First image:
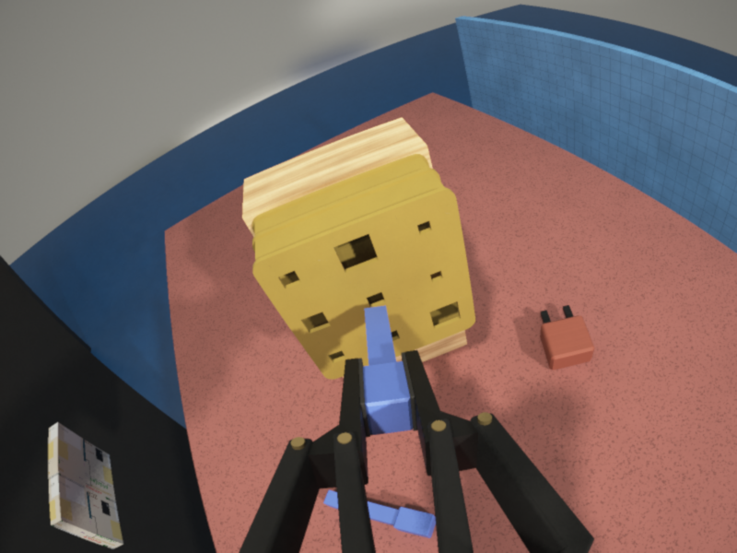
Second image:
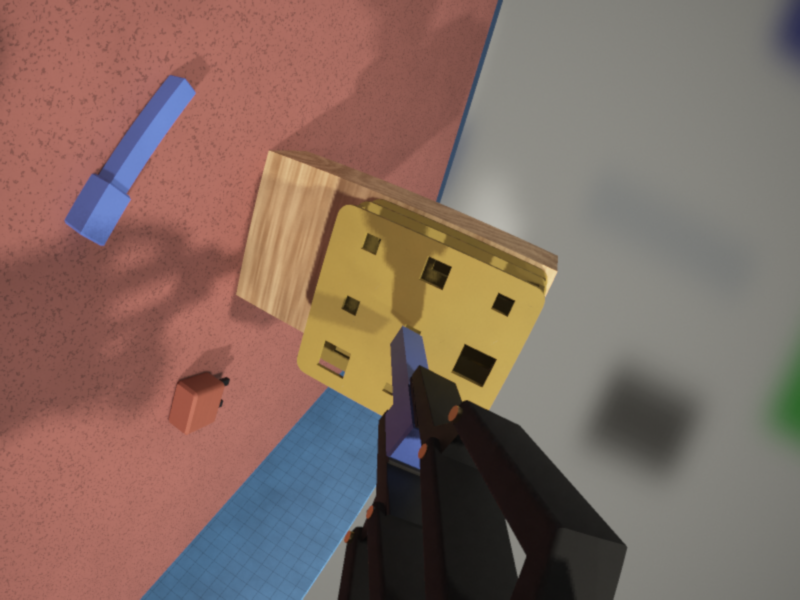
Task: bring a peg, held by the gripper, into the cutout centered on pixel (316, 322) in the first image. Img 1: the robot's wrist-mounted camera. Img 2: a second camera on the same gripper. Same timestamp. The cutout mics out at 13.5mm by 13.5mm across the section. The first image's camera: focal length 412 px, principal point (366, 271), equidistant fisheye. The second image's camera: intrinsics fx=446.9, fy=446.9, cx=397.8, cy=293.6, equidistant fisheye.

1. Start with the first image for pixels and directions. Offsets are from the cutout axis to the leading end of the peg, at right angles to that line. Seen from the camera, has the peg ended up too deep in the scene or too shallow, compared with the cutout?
Too shallow

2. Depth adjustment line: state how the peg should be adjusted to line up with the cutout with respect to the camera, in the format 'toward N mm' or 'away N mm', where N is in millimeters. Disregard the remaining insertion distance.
away 6.1 mm

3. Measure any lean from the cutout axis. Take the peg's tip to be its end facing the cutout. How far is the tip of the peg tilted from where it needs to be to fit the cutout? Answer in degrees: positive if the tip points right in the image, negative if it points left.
+7°

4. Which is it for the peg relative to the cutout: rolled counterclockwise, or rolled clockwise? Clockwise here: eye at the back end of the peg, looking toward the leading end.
clockwise

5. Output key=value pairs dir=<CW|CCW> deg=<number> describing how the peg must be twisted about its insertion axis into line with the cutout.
dir=CCW deg=12

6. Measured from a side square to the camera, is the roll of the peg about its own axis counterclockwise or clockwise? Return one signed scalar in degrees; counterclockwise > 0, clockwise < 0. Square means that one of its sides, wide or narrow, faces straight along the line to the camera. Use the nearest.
0

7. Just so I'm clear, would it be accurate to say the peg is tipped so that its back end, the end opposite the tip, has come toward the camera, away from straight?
Yes

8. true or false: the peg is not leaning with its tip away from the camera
false
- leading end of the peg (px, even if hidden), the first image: (376, 315)
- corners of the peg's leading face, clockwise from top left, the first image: (365, 308), (384, 306), (386, 322), (368, 325)
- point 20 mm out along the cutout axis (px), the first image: (321, 349)
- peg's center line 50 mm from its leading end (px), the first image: (382, 366)
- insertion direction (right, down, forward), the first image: [-0.23, -0.64, 0.74]
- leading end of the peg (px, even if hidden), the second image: (406, 339)
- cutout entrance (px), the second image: (435, 273)
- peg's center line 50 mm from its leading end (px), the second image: (412, 393)
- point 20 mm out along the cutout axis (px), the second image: (423, 282)
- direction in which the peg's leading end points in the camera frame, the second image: [-0.04, -0.35, 0.94]
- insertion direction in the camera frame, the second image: [0.35, -0.27, 0.90]
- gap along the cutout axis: 1.19 cm
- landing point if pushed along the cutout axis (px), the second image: (413, 331)
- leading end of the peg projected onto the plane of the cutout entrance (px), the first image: (371, 301)

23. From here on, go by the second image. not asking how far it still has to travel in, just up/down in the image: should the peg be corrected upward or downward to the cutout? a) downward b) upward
b

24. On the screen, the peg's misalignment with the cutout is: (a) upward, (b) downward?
(b) downward
